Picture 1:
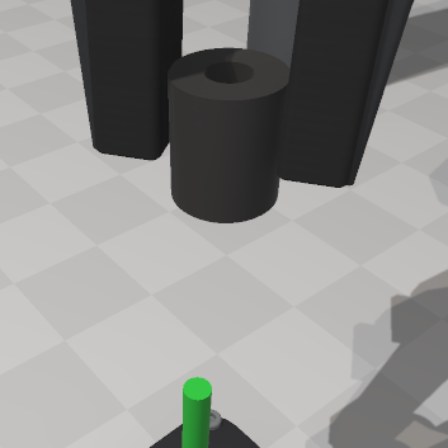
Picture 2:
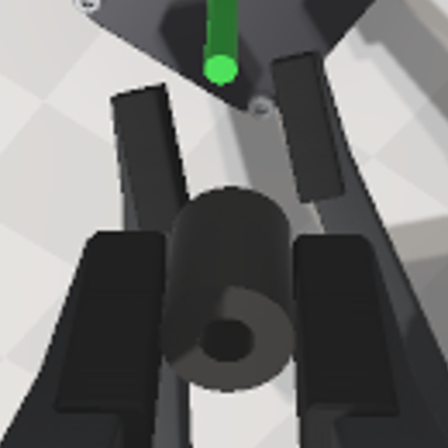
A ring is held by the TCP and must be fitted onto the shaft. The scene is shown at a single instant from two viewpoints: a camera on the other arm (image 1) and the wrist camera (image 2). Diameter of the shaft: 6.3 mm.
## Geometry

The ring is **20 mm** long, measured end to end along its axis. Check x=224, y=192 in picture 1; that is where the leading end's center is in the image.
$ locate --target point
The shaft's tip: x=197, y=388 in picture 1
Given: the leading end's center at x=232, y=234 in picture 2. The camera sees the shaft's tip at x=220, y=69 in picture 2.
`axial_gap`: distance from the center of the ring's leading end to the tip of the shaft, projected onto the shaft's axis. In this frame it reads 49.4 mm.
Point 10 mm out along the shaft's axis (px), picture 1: x=198, y=358
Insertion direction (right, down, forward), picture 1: [0.00, 0.72, 0.70]
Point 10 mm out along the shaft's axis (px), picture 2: x=219, y=98
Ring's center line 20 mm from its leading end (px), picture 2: x=227, y=339
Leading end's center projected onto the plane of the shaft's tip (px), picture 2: x=235, y=59
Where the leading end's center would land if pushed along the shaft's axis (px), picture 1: x=212, y=383

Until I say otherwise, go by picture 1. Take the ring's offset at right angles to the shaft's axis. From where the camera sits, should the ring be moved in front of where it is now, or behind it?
in front

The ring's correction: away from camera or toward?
Toward the camera.

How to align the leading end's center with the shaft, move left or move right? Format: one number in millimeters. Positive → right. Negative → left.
-3

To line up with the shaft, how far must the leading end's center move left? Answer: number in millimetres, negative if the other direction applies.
3
